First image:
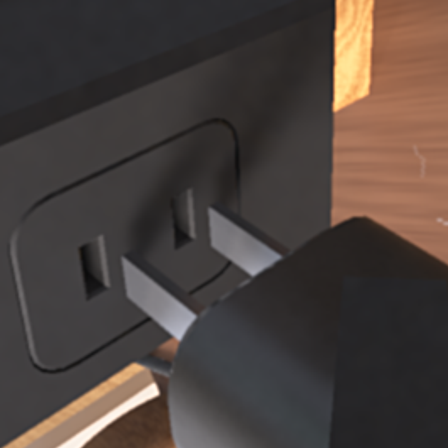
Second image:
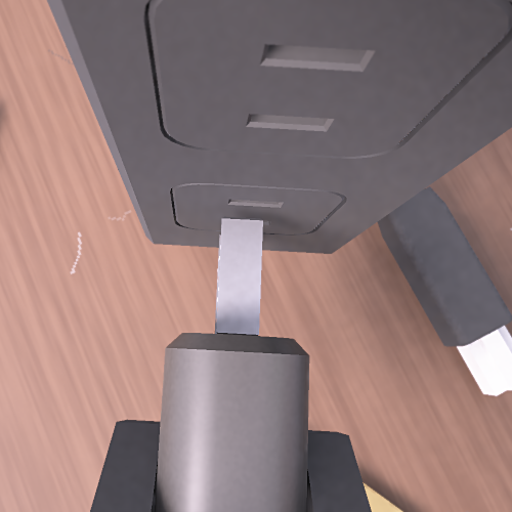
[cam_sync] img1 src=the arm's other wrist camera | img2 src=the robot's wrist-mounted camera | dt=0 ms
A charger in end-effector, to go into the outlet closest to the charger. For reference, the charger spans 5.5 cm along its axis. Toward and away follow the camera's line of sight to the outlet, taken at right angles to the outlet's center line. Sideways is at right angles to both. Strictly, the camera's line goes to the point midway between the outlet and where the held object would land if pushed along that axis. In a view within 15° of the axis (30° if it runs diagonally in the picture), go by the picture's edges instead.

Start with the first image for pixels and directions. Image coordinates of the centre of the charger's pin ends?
[172, 246]

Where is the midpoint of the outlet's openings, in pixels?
[140, 243]

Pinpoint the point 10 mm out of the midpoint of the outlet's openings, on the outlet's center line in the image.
[193, 283]

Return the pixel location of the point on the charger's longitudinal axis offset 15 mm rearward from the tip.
[254, 308]

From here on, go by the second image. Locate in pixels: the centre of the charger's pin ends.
[239, 226]

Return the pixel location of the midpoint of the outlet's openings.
[251, 213]

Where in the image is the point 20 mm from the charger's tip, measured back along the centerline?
[234, 350]

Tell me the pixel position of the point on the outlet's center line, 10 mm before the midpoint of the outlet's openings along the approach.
[248, 275]

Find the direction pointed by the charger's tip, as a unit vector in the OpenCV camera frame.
[0.05, -0.98, 0.19]

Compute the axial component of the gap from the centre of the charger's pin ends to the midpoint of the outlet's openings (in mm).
1.6 mm

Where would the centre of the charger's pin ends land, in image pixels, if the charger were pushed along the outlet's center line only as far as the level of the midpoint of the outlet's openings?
[240, 217]

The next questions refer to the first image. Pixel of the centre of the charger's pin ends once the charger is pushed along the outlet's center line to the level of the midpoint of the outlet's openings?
[163, 240]

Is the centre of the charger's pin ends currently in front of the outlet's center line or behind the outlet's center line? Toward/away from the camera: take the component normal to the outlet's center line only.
Behind

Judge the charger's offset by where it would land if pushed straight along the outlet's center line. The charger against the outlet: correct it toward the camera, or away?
toward the camera

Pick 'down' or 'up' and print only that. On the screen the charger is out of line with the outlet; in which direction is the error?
up

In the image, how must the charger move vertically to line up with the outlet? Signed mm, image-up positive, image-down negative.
-1.9 mm
